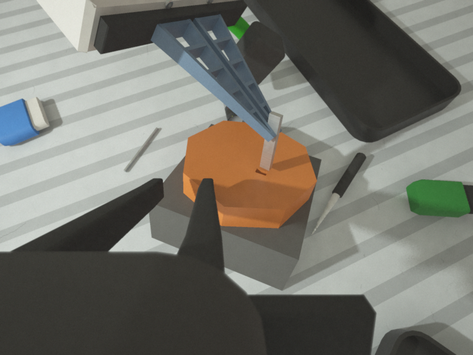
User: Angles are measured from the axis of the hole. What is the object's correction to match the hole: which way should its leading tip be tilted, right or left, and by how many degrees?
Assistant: Left, 3 degrees
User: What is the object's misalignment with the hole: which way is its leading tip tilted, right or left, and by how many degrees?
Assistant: Right, 3 degrees
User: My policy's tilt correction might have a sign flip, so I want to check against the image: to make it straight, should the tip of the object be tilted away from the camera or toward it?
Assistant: The tip should be tilted away from the camera.
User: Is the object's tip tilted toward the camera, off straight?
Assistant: Yes.
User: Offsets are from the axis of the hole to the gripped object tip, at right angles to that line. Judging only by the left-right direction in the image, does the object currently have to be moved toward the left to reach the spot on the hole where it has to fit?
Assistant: Yes
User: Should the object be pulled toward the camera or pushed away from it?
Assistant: pulled
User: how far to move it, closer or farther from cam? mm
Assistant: closer, 2.1 mm
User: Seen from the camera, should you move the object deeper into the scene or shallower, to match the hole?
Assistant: Shallower
